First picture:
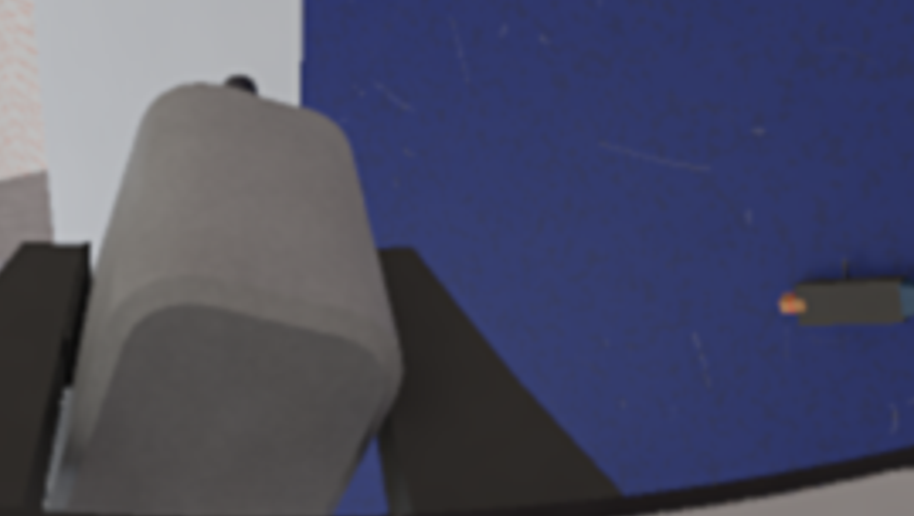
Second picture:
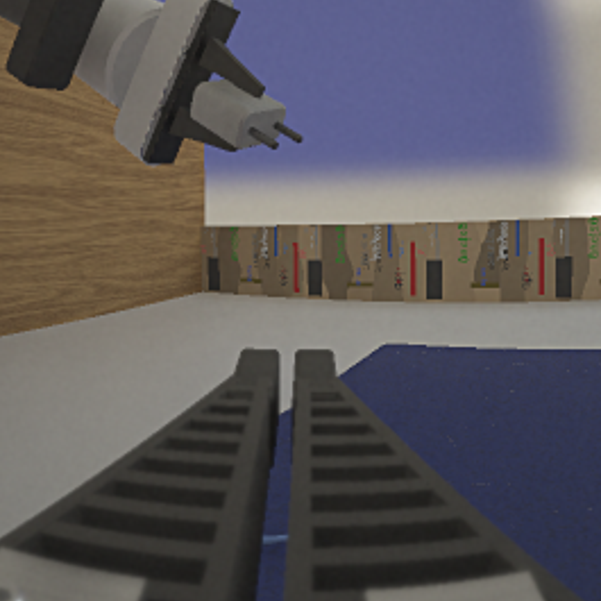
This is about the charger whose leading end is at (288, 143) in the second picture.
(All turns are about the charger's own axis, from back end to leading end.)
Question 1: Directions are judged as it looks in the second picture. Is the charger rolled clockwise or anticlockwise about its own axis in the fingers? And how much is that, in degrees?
16.4° anticlockwise
